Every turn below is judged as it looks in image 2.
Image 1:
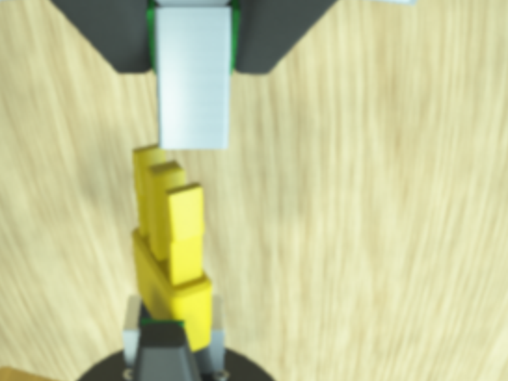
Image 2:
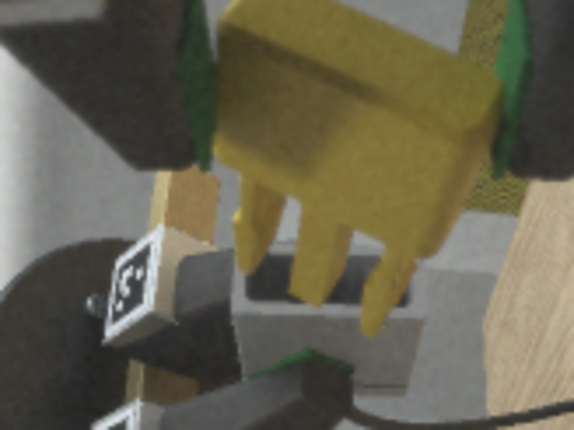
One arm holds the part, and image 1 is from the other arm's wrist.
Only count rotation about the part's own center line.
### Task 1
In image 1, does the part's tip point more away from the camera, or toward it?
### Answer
toward
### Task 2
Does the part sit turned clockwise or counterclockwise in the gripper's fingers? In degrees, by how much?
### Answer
26.2 degrees clockwise
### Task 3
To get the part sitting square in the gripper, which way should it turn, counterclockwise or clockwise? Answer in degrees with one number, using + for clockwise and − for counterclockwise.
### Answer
-26.2
